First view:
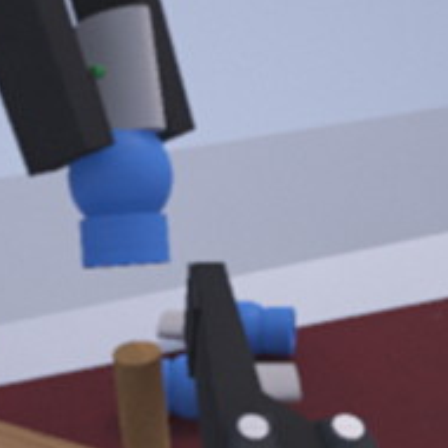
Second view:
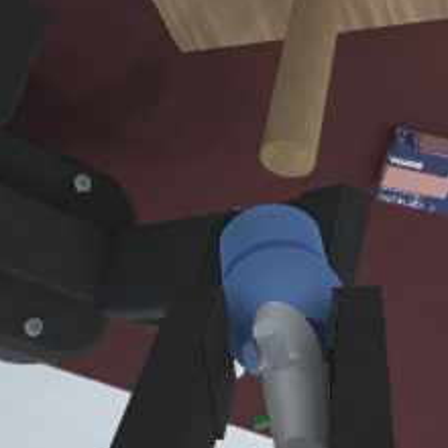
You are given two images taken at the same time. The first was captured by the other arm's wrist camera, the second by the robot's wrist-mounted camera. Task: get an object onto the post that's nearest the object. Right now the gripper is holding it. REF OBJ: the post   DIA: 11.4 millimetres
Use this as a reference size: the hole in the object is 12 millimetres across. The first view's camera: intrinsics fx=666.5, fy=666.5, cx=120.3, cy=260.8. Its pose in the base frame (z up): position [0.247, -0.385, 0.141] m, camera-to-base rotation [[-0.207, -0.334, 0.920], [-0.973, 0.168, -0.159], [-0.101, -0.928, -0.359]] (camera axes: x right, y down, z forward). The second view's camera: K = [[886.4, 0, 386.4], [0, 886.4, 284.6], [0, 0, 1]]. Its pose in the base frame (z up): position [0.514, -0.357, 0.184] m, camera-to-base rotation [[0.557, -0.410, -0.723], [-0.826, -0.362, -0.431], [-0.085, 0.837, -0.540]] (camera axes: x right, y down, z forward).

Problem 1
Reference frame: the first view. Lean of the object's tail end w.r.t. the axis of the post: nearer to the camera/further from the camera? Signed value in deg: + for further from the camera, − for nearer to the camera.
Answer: +22
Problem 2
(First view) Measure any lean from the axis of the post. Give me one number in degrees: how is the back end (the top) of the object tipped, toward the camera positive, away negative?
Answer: -22°
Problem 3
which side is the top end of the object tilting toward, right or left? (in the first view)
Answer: right
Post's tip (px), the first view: (136, 351)
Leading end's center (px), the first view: (126, 265)
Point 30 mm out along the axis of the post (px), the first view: (123, 229)
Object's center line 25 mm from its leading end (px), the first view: (118, 152)
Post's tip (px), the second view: (287, 159)
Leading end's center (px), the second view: (270, 243)
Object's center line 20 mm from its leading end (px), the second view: (283, 315)
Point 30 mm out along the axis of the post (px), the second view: (264, 280)
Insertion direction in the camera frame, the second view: [0.08, -0.84, 0.54]
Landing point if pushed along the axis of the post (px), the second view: (286, 158)
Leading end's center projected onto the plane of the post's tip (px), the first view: (135, 351)
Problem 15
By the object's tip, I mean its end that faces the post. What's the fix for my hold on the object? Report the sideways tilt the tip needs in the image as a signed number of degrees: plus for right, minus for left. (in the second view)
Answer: 13°
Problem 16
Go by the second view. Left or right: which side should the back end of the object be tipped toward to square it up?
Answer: Left
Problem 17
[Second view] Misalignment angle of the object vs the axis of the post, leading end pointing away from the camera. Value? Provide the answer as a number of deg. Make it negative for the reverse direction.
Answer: +18
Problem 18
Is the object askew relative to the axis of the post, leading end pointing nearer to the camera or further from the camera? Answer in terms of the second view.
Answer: Further
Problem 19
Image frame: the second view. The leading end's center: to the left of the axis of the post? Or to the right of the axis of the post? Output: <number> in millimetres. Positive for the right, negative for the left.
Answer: -0.2
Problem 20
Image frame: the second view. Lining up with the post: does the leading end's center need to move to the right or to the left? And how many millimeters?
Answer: 0.2 mm right
